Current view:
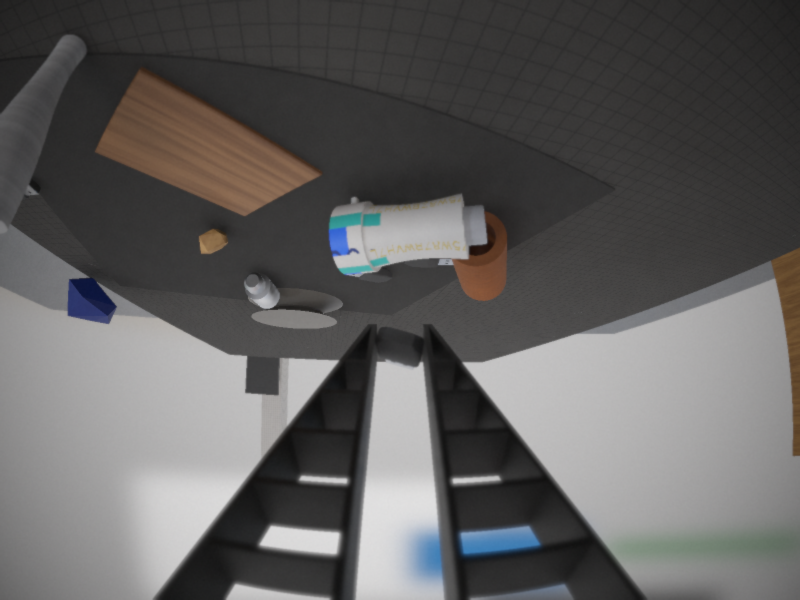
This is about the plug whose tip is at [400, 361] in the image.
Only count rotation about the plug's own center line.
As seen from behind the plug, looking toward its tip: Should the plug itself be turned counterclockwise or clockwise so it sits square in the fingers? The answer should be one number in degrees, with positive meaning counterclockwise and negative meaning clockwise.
16
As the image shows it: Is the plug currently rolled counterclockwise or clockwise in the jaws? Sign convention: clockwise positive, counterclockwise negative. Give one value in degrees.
16
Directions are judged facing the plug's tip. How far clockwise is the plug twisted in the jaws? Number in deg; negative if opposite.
-16
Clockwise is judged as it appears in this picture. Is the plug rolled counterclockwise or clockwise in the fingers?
clockwise
